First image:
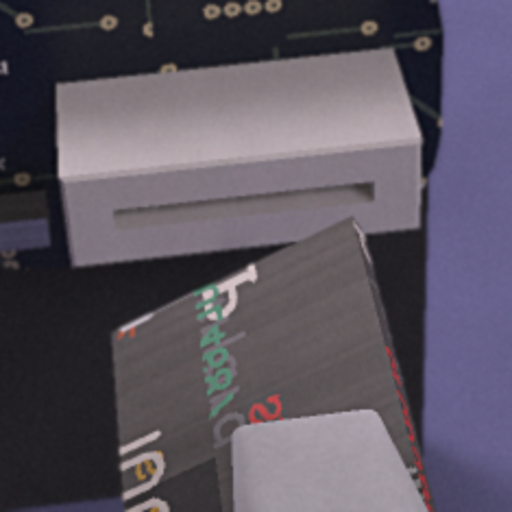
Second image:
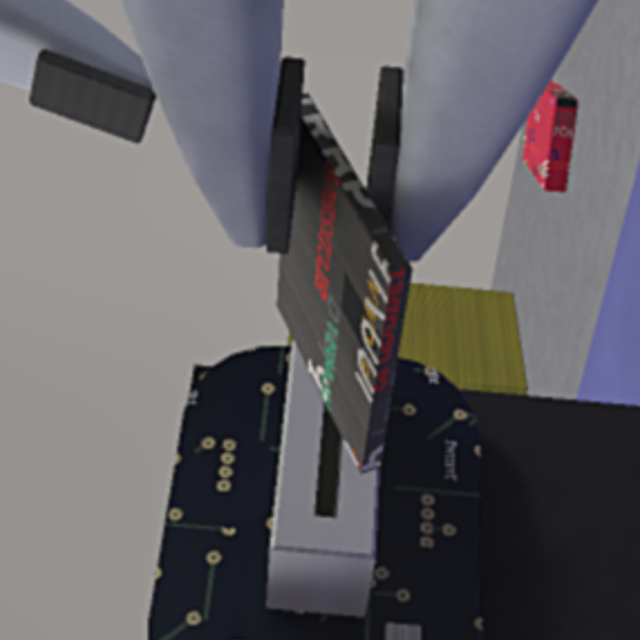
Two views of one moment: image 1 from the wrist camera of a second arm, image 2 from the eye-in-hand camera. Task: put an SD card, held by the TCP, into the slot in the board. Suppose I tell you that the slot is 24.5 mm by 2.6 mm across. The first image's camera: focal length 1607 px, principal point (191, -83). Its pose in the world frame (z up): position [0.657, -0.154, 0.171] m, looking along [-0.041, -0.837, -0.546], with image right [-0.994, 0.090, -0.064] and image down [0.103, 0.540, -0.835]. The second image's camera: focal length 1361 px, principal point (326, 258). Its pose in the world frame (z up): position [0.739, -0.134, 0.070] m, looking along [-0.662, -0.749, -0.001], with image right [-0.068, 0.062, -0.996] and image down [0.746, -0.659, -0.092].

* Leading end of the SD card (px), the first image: (235, 280)
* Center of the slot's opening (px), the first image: (244, 205)
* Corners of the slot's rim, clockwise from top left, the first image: (112, 210), (374, 181), (374, 201), (114, 230)
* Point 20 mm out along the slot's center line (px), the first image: (273, 373)
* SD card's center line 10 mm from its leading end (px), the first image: (249, 369)
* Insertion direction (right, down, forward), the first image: [-0.09, -0.54, 0.84]
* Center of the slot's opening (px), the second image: (332, 425)
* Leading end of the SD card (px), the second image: (325, 384)
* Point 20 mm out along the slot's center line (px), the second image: (345, 317)
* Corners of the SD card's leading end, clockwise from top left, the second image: (276, 306), (293, 302), (379, 469), (360, 475)
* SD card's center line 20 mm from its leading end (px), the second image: (338, 263)
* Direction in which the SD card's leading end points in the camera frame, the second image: [-0.06, 0.66, 0.75]
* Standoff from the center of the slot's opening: 0.0105 m
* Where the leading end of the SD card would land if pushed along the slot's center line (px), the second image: (319, 438)
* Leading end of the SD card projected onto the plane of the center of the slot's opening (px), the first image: (222, 197)
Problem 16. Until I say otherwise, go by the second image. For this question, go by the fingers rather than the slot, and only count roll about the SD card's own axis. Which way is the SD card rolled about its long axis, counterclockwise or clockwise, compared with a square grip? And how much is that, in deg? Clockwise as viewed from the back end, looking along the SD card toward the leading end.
Counterclockwise, 27°
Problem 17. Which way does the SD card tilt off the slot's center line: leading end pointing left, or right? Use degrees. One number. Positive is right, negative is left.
0
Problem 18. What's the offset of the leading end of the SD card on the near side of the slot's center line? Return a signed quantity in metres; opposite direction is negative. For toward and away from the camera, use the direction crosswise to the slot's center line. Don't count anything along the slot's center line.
0.0020
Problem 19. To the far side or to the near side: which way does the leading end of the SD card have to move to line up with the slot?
Far side
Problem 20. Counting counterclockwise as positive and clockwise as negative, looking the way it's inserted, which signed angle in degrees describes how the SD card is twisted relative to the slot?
27°
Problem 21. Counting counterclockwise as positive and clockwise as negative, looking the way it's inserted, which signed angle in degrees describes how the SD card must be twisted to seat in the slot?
-27°
